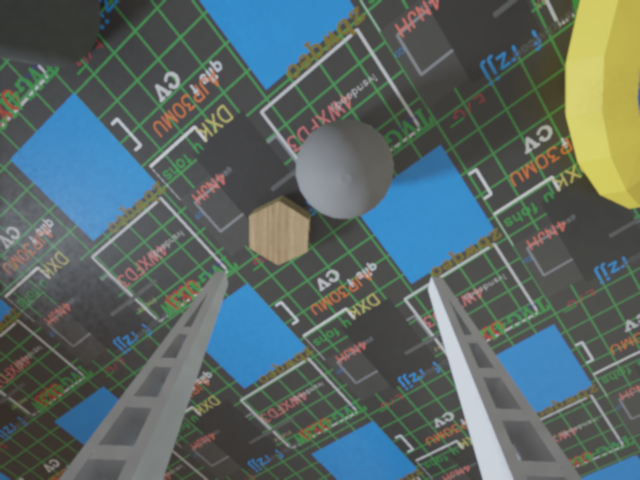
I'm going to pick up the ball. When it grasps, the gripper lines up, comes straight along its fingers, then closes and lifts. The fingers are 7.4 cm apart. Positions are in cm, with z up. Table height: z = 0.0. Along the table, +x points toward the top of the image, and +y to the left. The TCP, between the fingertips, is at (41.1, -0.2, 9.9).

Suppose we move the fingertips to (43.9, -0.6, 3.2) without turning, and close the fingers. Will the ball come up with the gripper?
Yes
